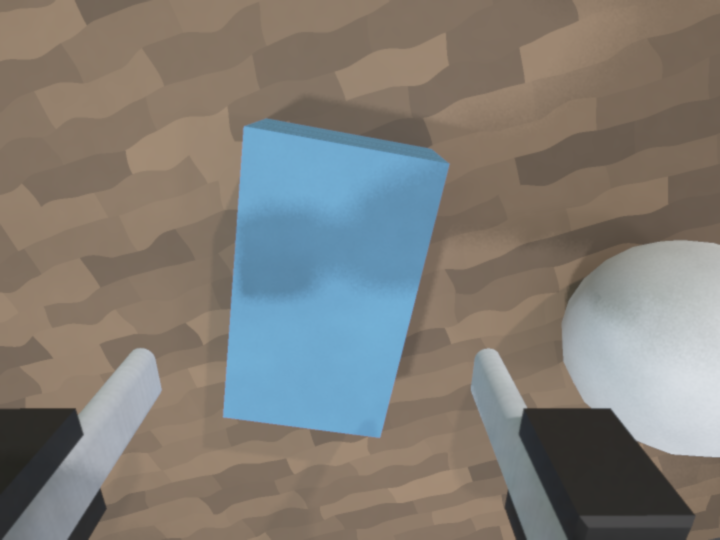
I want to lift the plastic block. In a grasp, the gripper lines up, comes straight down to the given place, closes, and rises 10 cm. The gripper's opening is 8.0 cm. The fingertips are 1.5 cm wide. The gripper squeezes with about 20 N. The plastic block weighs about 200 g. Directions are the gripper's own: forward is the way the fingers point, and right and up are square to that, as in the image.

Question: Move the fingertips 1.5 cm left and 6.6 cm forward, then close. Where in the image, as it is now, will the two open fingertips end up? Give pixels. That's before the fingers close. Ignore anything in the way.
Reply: [192, 270] and [393, 270]

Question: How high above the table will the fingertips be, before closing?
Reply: 0.7 cm

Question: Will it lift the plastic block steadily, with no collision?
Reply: No.
